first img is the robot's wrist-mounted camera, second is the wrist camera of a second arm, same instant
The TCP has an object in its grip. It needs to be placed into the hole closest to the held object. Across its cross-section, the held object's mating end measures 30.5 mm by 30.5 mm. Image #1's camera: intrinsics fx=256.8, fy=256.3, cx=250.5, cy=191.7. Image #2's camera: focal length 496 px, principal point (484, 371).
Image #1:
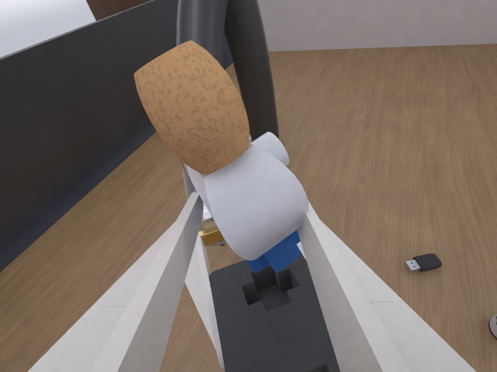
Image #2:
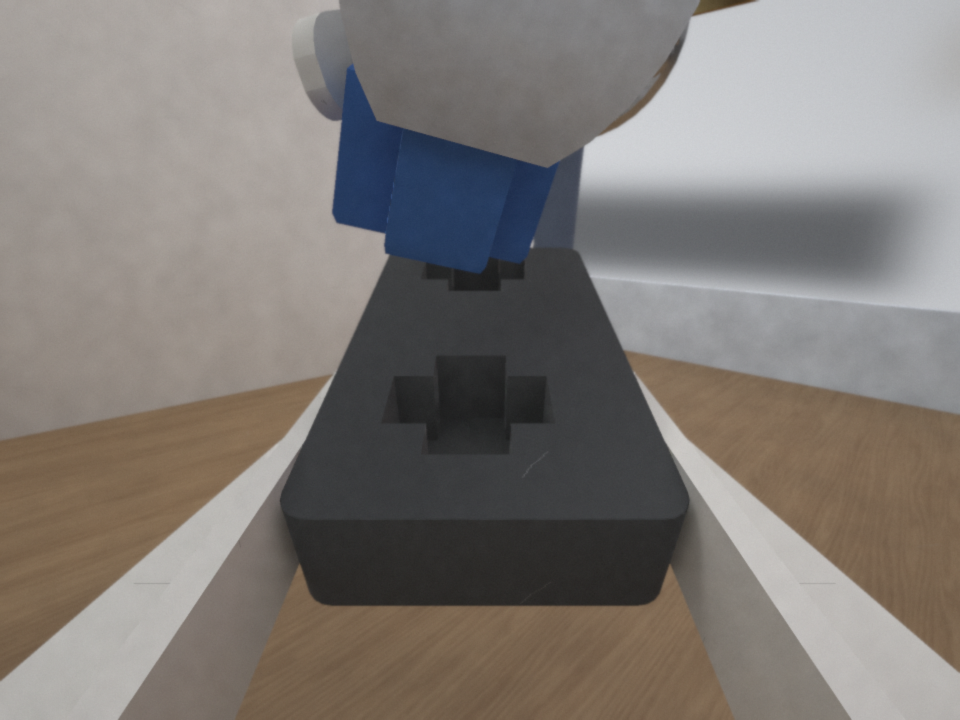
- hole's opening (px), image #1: (269, 285)
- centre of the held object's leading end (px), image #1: (275, 248)
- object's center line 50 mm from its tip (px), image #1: (226, 168)
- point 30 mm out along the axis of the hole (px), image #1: (260, 245)
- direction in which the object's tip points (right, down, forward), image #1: [0.45, 0.77, 0.45]
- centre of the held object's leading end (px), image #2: (430, 228)
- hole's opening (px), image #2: (469, 398)
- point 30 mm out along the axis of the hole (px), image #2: (465, 243)
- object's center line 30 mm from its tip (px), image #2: (477, 16)
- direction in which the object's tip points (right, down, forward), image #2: [-0.27, 0.80, 0.54]
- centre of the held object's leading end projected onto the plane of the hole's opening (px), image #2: (439, 378)
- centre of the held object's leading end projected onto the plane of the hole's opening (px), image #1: (284, 290)
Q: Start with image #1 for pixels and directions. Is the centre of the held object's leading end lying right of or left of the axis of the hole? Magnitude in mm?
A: right, 7 mm
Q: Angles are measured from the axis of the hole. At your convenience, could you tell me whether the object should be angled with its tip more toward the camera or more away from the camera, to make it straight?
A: Toward
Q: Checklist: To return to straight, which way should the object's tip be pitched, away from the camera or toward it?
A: The tip should be pitched 2.3° toward the camera.
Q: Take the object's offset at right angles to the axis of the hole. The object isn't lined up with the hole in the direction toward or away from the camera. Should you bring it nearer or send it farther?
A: Farther
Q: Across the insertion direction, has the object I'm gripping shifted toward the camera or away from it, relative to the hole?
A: It has shifted toward the camera.
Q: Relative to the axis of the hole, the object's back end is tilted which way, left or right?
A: left
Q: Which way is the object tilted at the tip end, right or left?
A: Right
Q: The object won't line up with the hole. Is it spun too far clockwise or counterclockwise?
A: It's spun 7.0° too far counterclockwise.
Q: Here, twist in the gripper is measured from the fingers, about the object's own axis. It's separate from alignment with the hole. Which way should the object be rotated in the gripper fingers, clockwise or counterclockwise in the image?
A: Clockwise
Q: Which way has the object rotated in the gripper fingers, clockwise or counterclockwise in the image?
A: Counterclockwise
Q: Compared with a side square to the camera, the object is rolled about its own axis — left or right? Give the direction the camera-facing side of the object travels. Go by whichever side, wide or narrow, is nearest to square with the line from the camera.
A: right
